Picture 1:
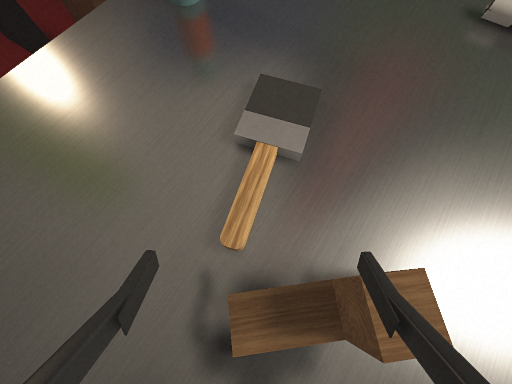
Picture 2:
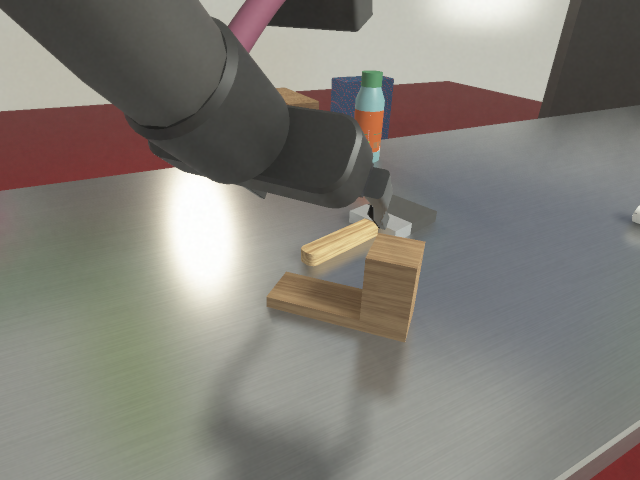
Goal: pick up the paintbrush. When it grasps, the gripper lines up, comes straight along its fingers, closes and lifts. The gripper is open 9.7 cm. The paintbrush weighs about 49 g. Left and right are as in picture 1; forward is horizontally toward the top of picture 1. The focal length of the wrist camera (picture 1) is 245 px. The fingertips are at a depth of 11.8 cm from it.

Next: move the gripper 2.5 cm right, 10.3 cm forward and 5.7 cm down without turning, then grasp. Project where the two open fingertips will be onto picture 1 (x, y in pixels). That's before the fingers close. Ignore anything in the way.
(230, 140) and (344, 140)

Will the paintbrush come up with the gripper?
Yes.
